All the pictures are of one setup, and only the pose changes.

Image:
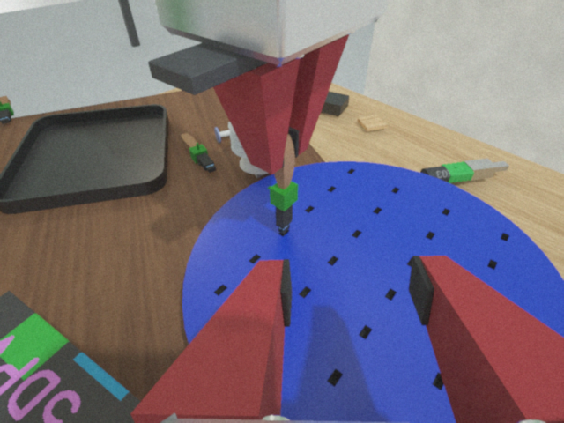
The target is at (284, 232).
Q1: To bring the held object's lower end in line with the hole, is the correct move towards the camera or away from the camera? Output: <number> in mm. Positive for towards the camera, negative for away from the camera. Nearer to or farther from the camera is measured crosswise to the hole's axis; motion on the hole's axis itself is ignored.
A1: 0.0
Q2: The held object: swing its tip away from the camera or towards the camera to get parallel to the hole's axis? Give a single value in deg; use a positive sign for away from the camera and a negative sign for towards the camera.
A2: 0
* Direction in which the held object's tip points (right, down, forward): [0.01, 0.73, 0.68]

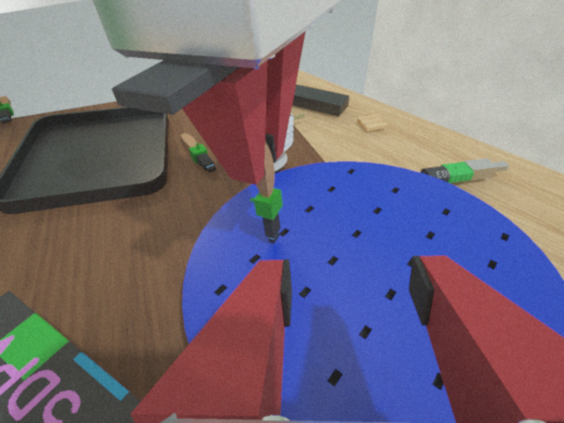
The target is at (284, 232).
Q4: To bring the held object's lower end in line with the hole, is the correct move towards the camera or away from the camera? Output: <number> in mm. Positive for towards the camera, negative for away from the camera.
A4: -8.3
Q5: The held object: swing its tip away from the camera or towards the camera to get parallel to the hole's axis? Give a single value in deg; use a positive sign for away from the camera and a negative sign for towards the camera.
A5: 1
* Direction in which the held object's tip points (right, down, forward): [0.09, 0.74, 0.67]

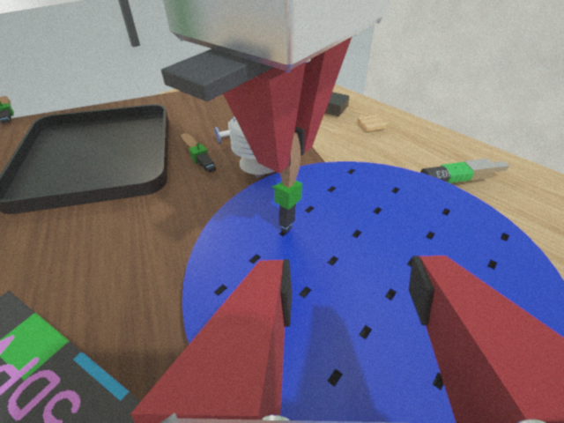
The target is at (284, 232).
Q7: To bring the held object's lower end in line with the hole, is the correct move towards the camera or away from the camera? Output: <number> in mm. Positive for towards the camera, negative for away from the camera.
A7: 2.1
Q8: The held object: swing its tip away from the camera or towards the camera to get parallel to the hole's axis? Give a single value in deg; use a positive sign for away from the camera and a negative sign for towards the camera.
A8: 2
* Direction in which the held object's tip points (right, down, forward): [-0.03, 0.76, 0.65]

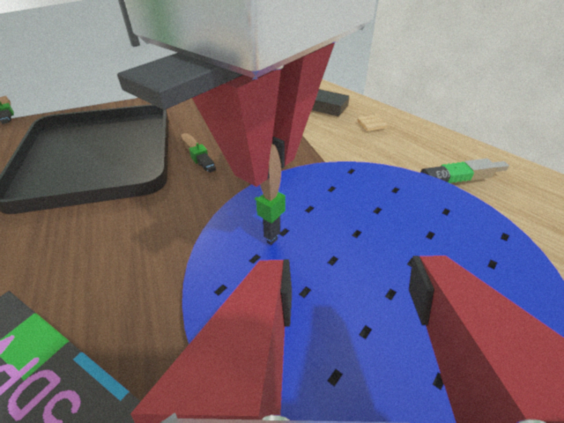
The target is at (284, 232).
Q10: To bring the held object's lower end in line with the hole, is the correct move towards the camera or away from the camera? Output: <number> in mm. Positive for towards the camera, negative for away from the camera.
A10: -8.7
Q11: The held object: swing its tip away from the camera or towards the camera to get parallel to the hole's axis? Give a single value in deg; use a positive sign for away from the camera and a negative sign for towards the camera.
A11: 0
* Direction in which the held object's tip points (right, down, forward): [0.01, 0.73, 0.68]

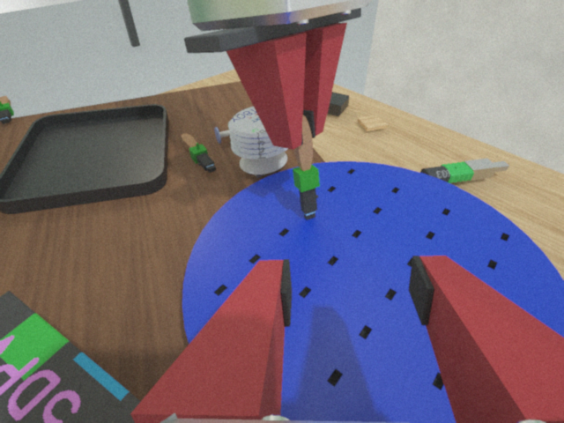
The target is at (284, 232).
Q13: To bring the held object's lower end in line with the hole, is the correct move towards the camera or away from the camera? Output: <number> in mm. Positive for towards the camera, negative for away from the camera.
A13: 13.4
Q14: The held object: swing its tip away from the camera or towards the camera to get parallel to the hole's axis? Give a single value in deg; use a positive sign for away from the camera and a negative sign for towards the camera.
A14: 11
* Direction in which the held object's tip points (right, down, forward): [0.12, 0.84, 0.52]
